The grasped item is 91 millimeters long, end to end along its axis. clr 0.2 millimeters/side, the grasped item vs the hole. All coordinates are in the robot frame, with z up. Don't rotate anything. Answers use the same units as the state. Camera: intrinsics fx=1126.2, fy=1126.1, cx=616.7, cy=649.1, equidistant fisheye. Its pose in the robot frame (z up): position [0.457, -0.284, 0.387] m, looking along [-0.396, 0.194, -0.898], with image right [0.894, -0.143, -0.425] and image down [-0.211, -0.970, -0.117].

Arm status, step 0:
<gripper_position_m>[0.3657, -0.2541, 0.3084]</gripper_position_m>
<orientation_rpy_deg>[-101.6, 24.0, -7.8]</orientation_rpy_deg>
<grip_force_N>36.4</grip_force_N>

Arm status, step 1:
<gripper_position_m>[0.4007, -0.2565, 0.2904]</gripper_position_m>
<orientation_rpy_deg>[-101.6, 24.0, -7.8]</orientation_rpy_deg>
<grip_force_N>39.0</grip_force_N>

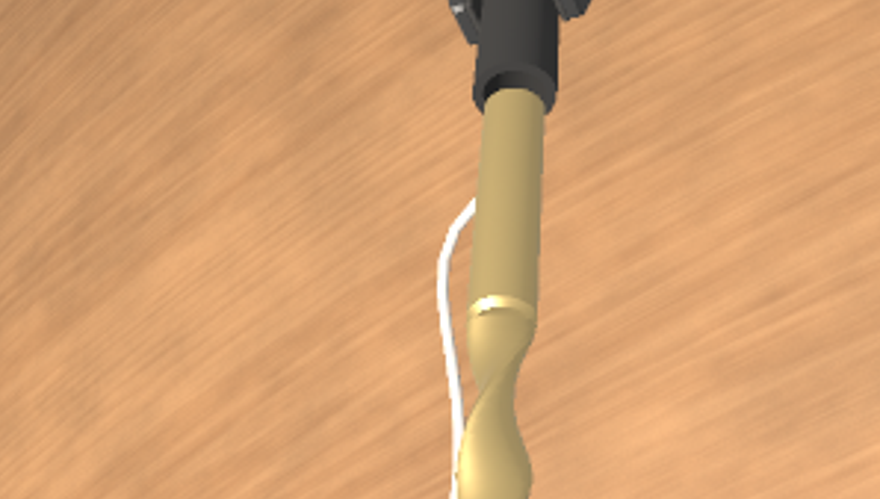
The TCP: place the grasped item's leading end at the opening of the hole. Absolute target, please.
[0.4007, -0.2536, 0.2898]

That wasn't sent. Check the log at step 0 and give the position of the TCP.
[0.3657, -0.2541, 0.3084]
